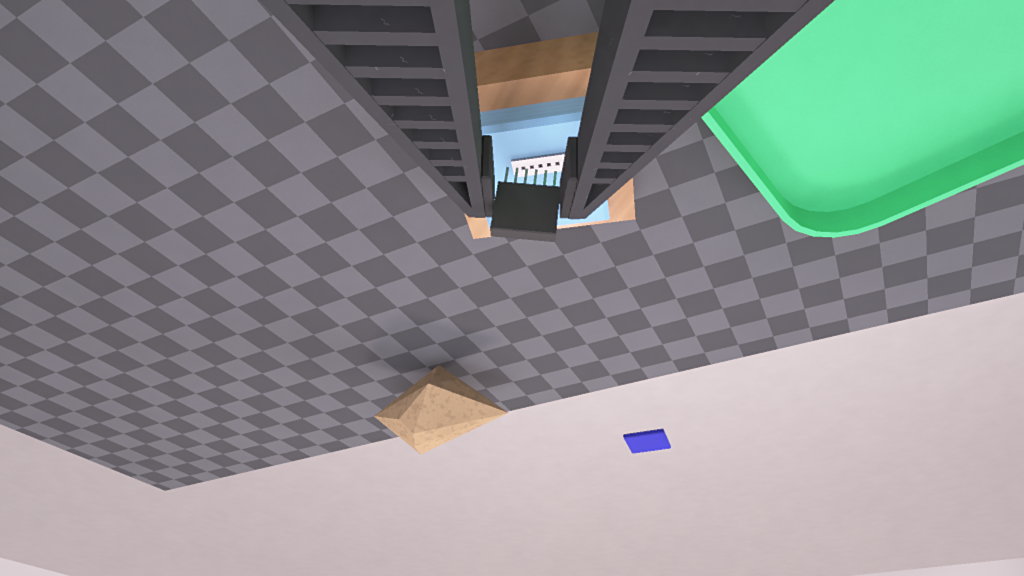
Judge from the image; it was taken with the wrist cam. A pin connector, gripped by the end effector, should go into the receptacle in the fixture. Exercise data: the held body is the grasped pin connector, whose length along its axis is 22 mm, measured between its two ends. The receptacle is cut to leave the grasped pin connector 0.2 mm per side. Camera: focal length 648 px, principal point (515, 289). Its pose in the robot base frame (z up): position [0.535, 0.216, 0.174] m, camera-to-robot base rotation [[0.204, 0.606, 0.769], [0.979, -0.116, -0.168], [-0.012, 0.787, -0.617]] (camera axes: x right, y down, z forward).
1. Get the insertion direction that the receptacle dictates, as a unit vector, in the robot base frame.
[0.00, 0.00, -1.00]

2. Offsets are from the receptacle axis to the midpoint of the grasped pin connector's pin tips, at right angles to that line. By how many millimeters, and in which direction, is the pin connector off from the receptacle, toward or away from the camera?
12.8 mm toward the camera

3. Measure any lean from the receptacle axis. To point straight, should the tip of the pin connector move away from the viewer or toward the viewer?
away

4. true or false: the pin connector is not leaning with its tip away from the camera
true

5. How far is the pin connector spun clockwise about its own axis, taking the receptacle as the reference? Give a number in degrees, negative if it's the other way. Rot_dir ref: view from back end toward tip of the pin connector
+11

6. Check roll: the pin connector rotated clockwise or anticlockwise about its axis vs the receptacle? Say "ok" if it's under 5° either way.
clockwise

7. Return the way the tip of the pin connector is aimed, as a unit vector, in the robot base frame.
[-0.06, 0.11, -0.99]

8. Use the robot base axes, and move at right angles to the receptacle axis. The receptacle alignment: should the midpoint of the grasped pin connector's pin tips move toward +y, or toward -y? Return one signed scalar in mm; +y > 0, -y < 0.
+1.4

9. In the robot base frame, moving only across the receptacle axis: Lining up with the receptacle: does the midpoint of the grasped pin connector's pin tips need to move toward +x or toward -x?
+x

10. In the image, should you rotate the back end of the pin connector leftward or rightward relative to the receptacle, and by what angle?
Rightward, 6°

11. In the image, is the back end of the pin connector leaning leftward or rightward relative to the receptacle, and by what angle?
Leftward, 6°

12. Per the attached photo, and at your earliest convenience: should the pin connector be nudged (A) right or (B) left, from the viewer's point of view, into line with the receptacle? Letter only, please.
A

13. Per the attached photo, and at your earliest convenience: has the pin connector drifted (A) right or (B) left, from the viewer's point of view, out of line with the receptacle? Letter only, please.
B
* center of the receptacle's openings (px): (544, 165)
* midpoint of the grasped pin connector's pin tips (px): (531, 169)
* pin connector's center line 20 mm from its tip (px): (523, 228)
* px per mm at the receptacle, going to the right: 3.4
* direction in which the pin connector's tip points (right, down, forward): [0.11, -0.83, 0.55]
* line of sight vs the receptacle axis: 41°
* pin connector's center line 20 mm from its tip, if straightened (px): (531, 224)
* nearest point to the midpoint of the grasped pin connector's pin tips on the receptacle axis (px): (545, 204)
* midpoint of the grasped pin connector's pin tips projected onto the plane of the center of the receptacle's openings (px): (531, 130)
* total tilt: 7°
